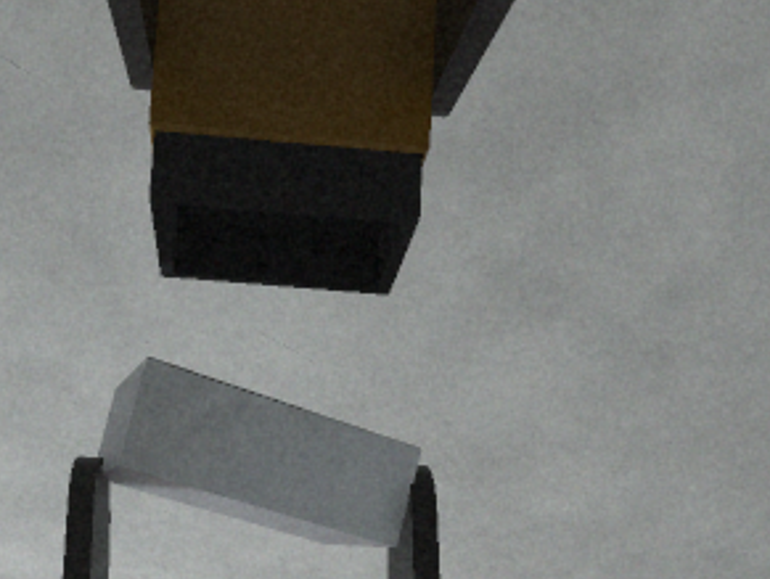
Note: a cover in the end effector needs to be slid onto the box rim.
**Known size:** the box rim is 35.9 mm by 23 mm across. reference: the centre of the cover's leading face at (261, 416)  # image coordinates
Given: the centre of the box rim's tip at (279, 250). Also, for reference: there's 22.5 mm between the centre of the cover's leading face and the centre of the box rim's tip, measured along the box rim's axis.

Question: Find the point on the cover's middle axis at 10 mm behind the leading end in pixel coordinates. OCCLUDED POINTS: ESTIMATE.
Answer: (244, 480)
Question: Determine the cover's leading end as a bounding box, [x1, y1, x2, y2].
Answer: [116, 355, 422, 461]
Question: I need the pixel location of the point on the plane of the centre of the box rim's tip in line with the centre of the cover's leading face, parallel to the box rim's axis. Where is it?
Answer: (270, 274)
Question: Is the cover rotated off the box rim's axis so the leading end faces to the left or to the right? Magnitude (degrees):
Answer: 11 degrees right
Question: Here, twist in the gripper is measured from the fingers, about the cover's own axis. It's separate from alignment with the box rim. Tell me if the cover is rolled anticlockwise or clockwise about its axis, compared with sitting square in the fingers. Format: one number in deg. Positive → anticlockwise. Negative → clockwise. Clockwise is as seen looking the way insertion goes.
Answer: -15
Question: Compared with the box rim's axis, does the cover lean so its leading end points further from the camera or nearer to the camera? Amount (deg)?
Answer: 6 degrees nearer
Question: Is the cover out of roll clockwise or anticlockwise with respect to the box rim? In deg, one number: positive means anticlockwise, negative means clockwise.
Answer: -16
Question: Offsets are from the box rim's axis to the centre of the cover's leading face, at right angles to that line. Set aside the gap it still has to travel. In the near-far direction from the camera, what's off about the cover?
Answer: It's too far from the camera.
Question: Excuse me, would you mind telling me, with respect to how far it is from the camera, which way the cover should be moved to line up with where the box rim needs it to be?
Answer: Nearer the camera
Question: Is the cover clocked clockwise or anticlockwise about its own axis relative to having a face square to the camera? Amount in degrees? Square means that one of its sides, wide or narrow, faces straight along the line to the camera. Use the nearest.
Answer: 15 degrees clockwise
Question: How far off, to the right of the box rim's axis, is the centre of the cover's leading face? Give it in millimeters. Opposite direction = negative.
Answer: -1.1
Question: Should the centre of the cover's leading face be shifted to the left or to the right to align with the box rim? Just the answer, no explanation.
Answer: Right
